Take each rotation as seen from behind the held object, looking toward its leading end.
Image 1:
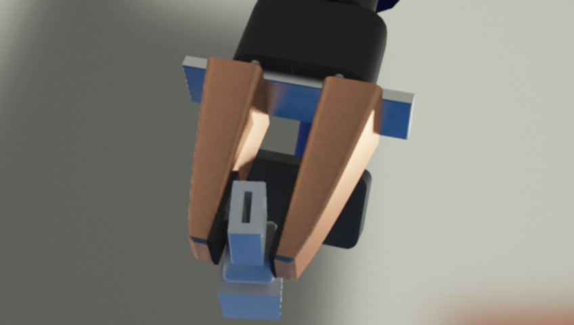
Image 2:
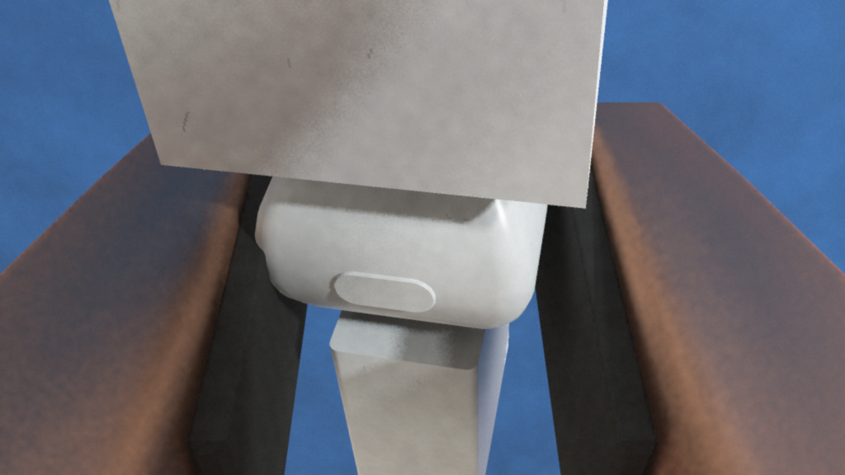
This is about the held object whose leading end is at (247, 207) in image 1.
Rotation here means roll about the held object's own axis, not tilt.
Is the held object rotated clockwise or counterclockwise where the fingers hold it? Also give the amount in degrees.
clockwise, 12 degrees
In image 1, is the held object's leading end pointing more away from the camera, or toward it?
toward
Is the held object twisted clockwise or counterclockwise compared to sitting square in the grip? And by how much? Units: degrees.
clockwise, 12 degrees
